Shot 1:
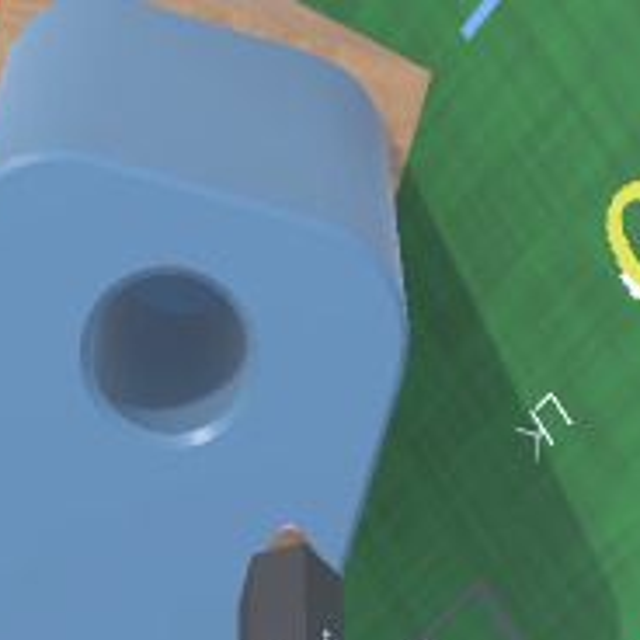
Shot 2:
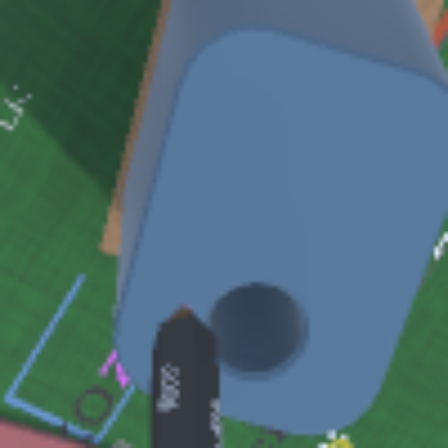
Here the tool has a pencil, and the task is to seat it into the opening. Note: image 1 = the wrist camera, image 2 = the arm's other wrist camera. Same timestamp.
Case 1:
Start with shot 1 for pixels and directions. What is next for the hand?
Shift the pencil 12.3 mm to the left and 10.1 mm toward the viewer. Then slide it straight in.
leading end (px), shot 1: [289, 528]
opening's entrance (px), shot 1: [169, 359]
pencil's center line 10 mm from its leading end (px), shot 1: [290, 572]
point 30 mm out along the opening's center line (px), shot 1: [158, 476]
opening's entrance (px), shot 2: [255, 331]
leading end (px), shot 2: [183, 306]
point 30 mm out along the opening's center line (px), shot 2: [262, 414]
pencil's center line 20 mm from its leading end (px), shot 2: [184, 362]
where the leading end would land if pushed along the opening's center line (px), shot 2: [183, 267]
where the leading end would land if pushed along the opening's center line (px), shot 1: [289, 467]

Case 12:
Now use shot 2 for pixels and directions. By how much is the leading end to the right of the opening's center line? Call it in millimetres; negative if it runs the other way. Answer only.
-11.0

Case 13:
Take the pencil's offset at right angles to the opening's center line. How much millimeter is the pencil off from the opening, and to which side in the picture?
11.0 mm to the left
